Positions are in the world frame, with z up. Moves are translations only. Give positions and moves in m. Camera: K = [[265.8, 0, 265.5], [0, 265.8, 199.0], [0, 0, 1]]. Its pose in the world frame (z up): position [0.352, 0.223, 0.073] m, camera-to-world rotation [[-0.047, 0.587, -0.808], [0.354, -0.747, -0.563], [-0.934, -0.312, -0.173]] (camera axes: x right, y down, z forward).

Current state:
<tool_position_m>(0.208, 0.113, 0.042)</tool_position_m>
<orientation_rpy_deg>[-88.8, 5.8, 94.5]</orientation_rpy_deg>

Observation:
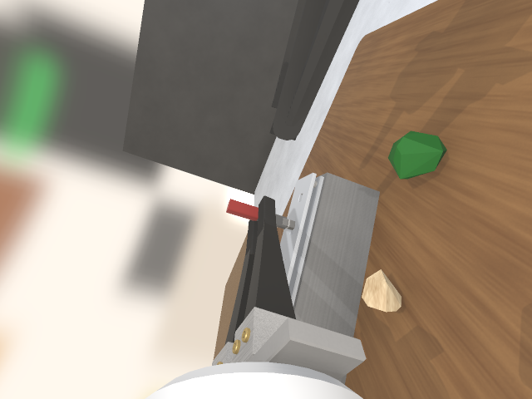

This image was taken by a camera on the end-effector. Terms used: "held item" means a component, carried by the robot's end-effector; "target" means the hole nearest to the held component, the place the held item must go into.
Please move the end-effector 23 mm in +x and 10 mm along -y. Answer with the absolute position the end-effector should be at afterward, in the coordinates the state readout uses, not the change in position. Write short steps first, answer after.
Now at (0.208, 0.113, 0.042)
Move by (0.023, -0.010, 0.000)
x: 0.208 + 0.023 = 0.231
y: 0.113 - 0.010 = 0.103
z: 0.042 + 0.000 = 0.042
Answer: (0.231, 0.103, 0.042)

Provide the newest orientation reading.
[-88.8, 5.8, 94.5]
